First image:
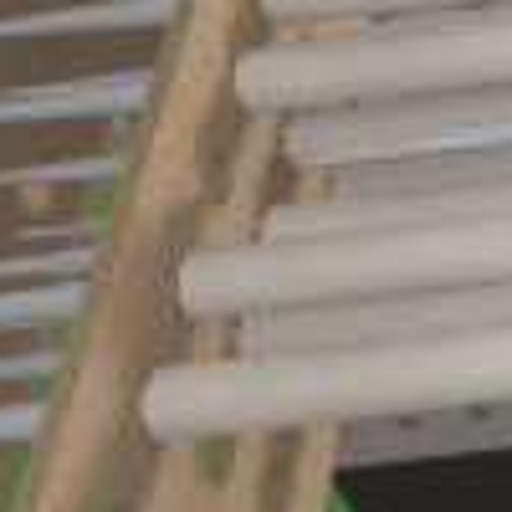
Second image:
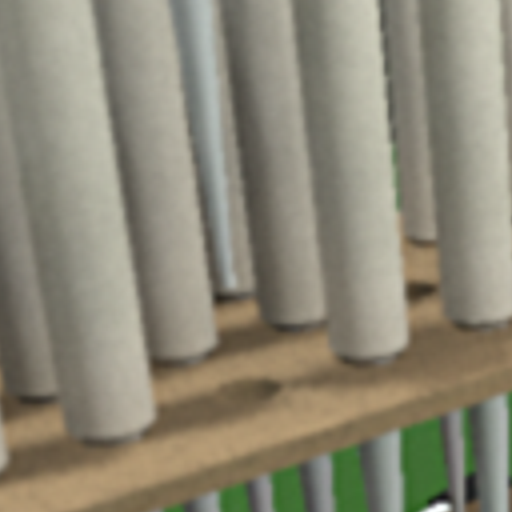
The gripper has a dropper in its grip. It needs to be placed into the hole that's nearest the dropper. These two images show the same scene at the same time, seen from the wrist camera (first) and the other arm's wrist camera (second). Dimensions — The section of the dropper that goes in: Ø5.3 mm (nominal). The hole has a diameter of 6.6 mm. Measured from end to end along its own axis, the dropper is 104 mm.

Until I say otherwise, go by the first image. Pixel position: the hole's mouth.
(217, 179)

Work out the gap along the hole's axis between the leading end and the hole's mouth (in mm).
10.6 mm

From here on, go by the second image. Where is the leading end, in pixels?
(228, 286)

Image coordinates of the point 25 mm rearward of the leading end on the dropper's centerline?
(191, 15)

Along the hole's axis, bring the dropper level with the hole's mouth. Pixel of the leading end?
(242, 393)

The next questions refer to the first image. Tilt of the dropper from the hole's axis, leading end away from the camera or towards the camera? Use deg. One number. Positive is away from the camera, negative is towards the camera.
0.9

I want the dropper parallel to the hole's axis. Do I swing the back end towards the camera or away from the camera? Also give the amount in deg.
away, 0.9 deg

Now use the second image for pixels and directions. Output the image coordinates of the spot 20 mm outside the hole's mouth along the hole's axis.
(220, 186)

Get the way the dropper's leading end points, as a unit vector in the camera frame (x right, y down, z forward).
[0.02, 0.90, 0.44]

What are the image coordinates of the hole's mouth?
(247, 390)

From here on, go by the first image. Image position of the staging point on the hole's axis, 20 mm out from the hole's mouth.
(387, 159)

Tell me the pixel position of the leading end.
(308, 163)

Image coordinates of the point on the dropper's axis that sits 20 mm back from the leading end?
(475, 136)

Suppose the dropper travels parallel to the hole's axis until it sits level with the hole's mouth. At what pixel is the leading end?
(218, 173)

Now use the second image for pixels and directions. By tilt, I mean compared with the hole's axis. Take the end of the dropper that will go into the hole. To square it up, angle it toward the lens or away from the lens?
Toward the lens

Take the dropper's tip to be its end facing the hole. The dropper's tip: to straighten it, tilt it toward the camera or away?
Toward, by 2.2°.
